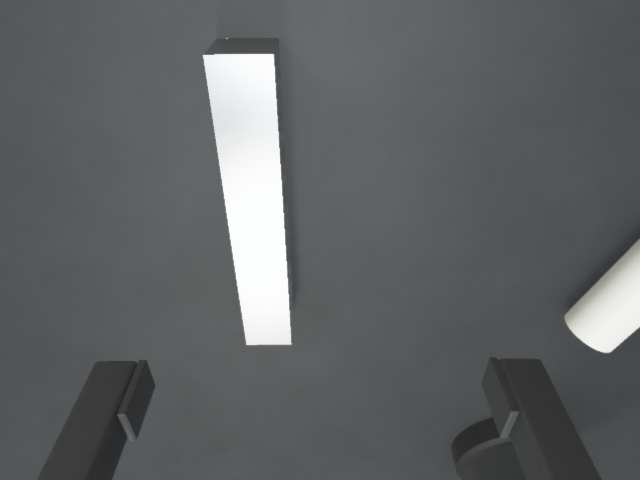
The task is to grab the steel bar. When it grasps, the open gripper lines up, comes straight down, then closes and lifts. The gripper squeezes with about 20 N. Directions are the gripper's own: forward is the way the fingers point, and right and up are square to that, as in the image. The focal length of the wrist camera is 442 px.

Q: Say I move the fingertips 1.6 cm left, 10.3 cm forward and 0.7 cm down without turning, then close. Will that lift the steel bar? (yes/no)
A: yes

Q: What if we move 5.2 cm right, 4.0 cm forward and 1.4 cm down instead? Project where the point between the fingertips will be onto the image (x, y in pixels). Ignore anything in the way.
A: (448, 309)

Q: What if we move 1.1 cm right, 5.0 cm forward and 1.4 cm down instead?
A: (344, 292)

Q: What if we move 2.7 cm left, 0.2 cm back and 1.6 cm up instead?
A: (221, 341)

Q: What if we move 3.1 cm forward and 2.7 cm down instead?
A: (318, 350)
